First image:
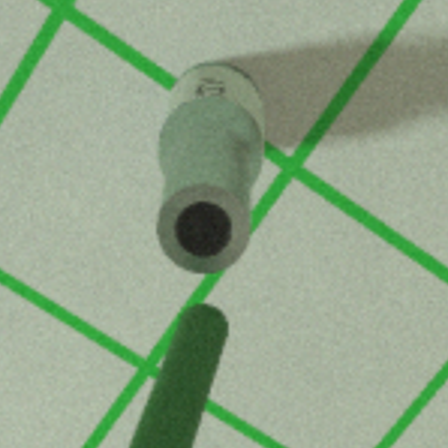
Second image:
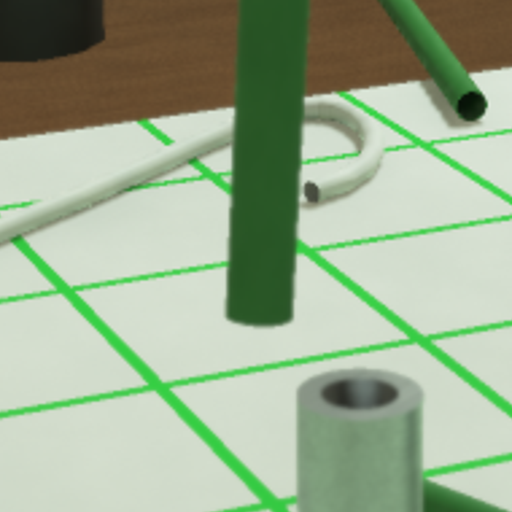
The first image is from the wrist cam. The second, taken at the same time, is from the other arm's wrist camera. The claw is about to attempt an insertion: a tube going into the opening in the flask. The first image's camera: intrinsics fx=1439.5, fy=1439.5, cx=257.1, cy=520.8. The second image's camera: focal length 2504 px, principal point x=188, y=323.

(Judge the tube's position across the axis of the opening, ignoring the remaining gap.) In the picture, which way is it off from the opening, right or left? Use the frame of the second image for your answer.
left
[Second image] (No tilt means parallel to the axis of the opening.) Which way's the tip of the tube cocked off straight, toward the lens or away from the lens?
Toward
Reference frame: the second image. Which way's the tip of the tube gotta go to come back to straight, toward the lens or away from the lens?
Away
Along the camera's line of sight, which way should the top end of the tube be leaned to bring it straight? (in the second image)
Toward the camera
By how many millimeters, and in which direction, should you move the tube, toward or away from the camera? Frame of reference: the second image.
7 mm toward the camera
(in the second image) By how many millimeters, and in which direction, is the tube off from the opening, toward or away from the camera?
7 mm away from the camera
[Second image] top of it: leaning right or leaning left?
right
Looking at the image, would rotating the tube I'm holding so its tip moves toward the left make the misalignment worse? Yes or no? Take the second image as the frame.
Yes
